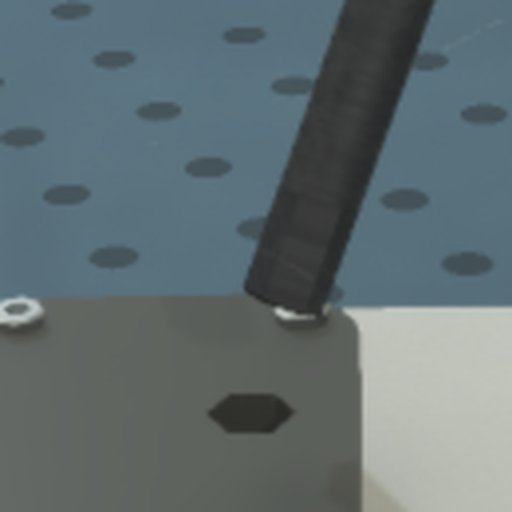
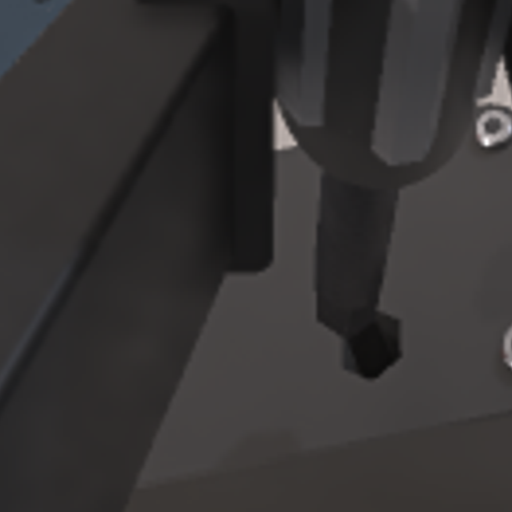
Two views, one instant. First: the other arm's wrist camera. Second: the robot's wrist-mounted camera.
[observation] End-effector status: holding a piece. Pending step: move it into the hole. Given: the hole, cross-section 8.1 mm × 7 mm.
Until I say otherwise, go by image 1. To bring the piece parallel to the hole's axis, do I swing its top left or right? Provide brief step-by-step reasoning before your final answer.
Tip at [281, 305]
20 mm back along its center line: [358, 87]
If it were straight, that would be at [276, 95]
The difference has a component of 84.0 px right
At about 11.81 px/mm, that's 84.0 / 11.81 = 7.1 mm
Its top leans asin(7.1 / 20) = 21° that way, so its tip points left
So: Left

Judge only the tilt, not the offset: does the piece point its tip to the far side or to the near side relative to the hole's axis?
Near side

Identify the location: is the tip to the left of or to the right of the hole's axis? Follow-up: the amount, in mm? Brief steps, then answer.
Tip at [281, 305], hole at [251, 412]
Gap along the axis ≈ 10.7 mm
Pushed straight in, it lands at [283, 411]
Its miss has a component of 32.4 px right
Scale that way ≈ 11.27 px/mm
Offset = 32.4 / 11.27 = 2.9 mm
So: Right, 2.9 mm
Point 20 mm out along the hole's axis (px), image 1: [245, 211]
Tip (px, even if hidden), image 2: [344, 300]
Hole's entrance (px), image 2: [371, 343]
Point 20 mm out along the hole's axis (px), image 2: [315, 213]
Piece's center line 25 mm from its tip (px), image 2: [356, 210]
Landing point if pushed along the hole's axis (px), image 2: [374, 370]
